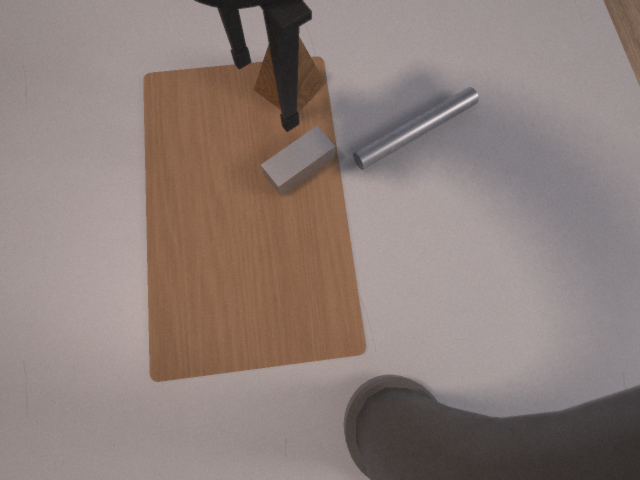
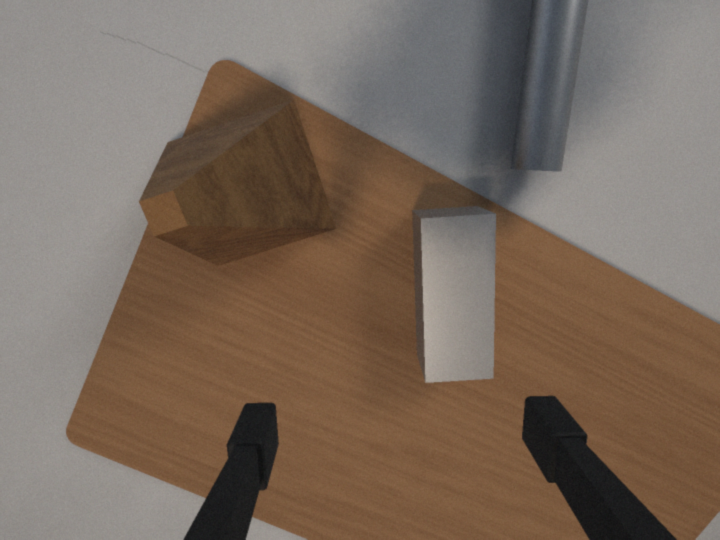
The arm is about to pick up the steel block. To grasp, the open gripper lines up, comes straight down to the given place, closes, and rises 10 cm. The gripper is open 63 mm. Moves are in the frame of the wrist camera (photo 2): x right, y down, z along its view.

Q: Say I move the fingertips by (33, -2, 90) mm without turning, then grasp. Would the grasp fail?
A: No.

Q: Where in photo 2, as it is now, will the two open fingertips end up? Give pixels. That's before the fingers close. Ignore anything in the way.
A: (386, 352) and (522, 349)
